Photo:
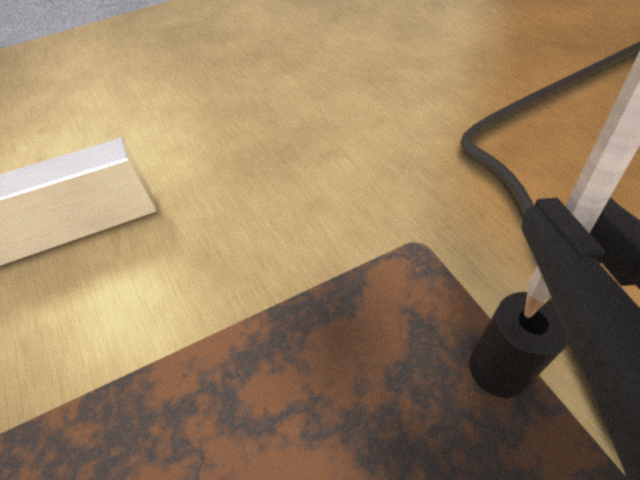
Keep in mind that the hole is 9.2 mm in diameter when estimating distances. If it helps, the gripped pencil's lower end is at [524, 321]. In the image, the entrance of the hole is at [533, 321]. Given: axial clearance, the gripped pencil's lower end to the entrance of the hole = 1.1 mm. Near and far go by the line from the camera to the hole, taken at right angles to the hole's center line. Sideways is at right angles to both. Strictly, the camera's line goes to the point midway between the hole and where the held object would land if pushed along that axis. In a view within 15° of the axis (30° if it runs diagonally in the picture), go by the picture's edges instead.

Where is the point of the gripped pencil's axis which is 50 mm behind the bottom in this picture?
[584, 205]

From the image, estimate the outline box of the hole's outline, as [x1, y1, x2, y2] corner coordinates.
[518, 308, 548, 334]

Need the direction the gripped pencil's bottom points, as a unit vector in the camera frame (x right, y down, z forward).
[0.06, 0.69, 0.72]

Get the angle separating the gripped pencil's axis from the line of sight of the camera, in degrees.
37°

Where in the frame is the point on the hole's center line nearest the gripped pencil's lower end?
[534, 320]

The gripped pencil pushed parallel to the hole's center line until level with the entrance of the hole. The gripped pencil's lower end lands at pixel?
[523, 322]

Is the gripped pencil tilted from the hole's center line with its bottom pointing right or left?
right

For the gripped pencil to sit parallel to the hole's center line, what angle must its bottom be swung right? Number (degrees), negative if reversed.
-4

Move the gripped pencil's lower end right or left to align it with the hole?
right

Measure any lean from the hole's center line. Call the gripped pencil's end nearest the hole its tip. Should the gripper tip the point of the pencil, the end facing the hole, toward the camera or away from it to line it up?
Away from it

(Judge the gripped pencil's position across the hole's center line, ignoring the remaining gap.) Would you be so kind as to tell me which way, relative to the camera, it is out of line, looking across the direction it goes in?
Toward the camera

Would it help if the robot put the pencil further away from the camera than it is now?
Yes
